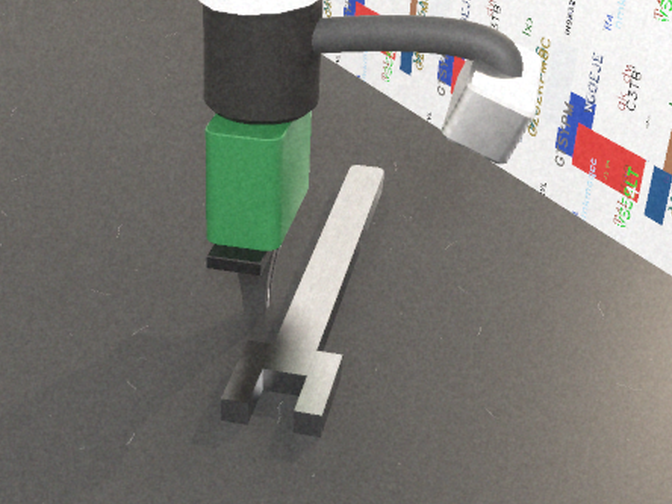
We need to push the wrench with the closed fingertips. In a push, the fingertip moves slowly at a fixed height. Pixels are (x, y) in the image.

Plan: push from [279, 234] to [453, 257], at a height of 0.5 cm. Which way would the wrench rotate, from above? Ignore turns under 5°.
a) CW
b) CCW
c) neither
a
